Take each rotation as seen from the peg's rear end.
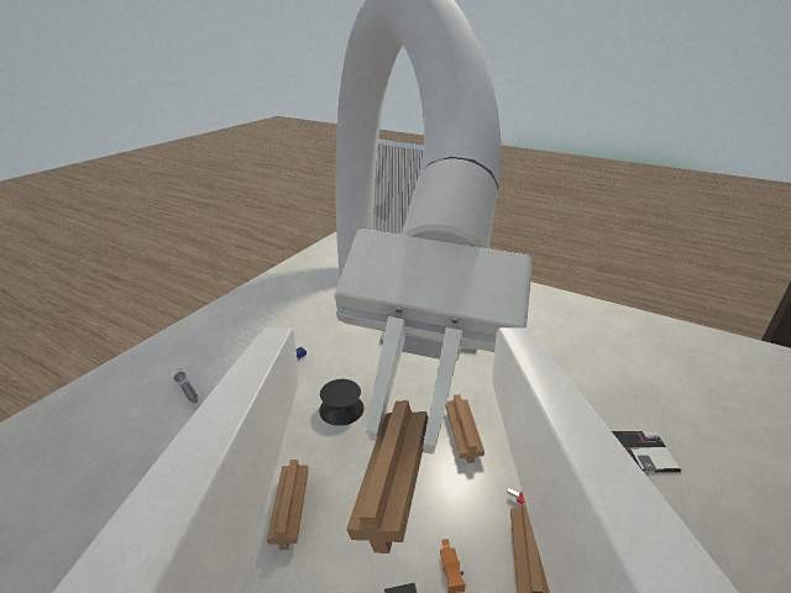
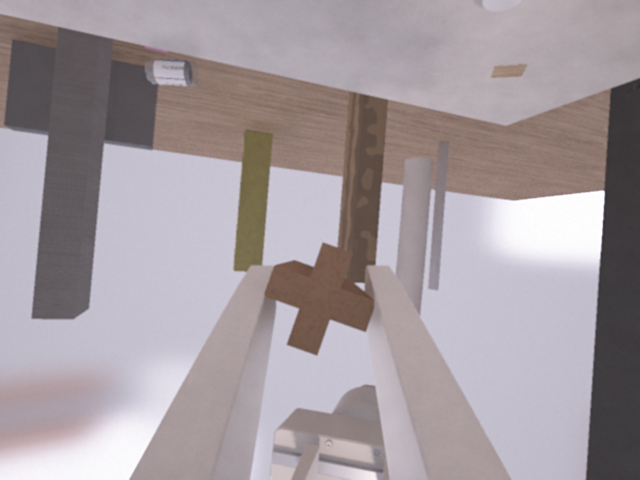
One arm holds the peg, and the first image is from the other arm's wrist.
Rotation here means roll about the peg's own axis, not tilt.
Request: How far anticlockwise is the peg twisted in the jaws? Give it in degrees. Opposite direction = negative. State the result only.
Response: -19.4
